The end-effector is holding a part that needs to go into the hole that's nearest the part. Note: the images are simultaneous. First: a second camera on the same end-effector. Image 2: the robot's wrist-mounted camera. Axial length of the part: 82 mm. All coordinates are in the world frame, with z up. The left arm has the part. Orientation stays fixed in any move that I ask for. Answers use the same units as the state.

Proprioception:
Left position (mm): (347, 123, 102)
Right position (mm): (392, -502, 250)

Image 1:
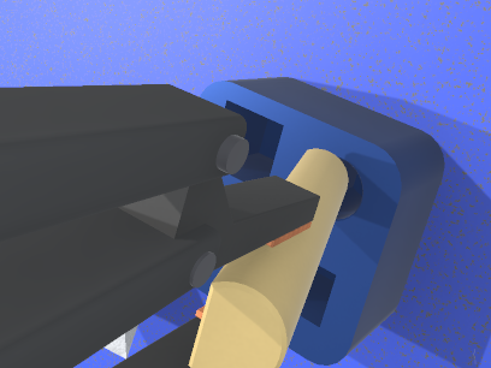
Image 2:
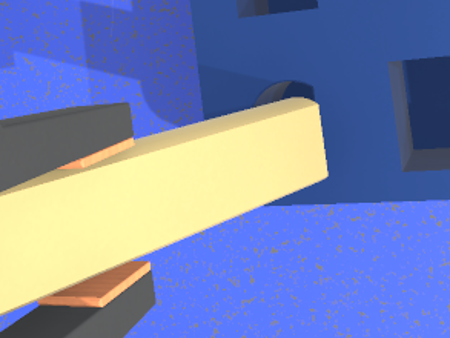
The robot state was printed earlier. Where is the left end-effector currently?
(347, 123, 102)
